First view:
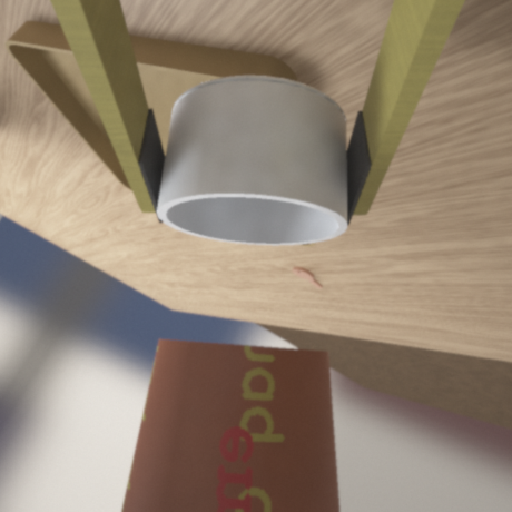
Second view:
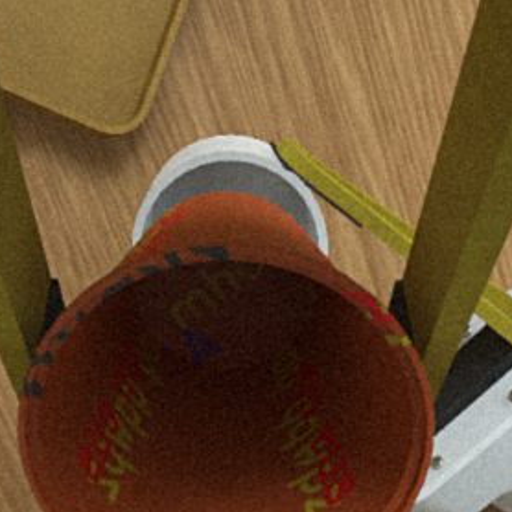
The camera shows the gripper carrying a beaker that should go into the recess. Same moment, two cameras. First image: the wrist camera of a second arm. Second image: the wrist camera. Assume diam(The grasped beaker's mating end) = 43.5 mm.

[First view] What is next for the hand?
It's lined up and straight, so guide it straight in.
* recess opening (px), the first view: [252, 224]
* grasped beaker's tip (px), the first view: [243, 345]
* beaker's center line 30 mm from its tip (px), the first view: [234, 481]
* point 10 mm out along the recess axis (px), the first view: [249, 259]
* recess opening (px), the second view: [229, 251]
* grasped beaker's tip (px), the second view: [225, 286]
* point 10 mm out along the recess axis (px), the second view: [229, 261]
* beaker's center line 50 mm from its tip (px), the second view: [225, 378]
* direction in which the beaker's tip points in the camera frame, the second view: [0.00, -0.42, 0.91]
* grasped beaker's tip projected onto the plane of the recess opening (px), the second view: [225, 248]
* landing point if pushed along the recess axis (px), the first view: [252, 225]

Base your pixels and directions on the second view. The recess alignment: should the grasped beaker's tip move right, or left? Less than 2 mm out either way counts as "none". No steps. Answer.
none
